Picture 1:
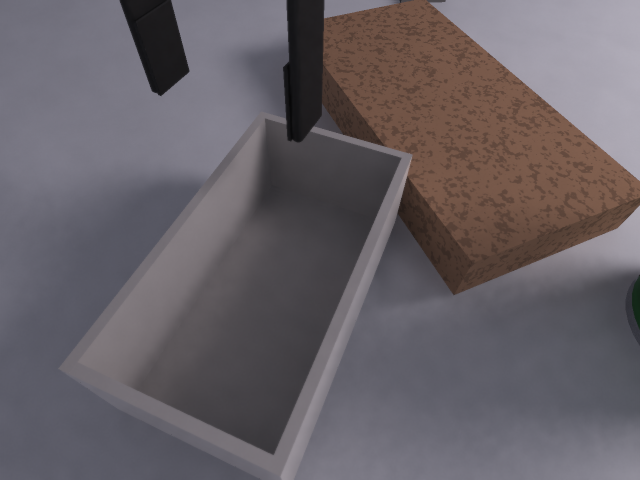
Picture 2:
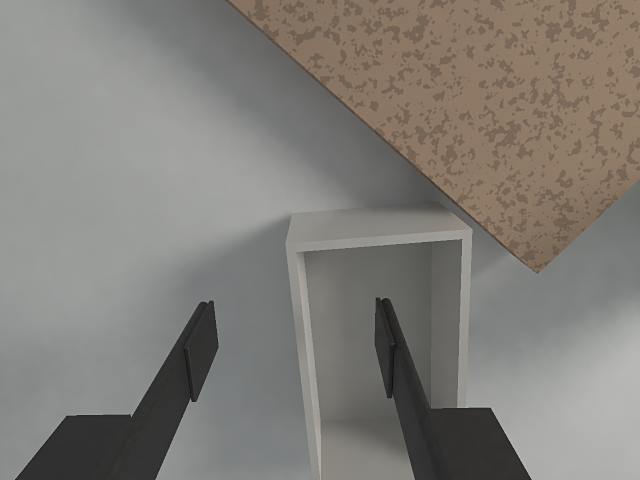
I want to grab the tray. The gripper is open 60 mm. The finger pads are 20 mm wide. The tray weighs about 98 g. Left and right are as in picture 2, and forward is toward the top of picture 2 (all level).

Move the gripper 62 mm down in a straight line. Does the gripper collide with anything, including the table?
No
